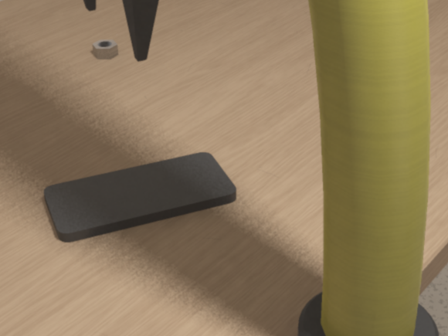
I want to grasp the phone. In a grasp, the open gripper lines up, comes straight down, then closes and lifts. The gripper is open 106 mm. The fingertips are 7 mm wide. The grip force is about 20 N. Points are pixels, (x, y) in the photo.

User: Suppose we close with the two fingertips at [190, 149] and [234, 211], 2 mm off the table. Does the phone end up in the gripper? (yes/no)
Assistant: yes
